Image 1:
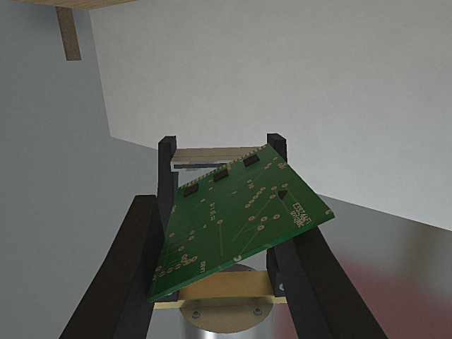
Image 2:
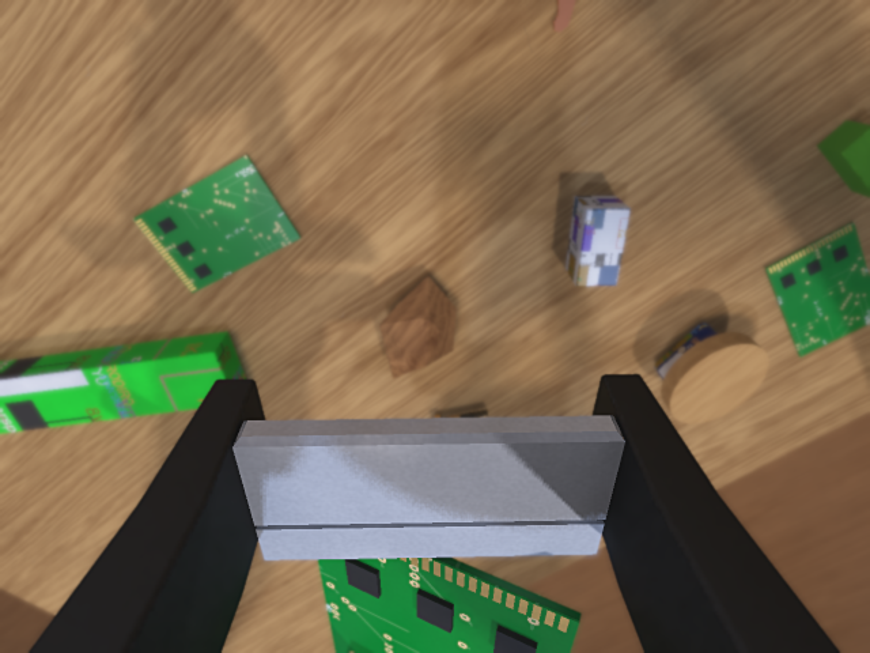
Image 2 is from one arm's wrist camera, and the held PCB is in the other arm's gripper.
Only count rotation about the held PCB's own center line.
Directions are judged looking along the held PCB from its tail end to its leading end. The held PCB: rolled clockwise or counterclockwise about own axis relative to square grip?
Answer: counterclockwise
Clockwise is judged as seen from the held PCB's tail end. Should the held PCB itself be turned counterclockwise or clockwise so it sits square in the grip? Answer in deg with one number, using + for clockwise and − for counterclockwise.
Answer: 26
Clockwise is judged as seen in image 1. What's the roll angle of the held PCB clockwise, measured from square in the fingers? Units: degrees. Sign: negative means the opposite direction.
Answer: -26
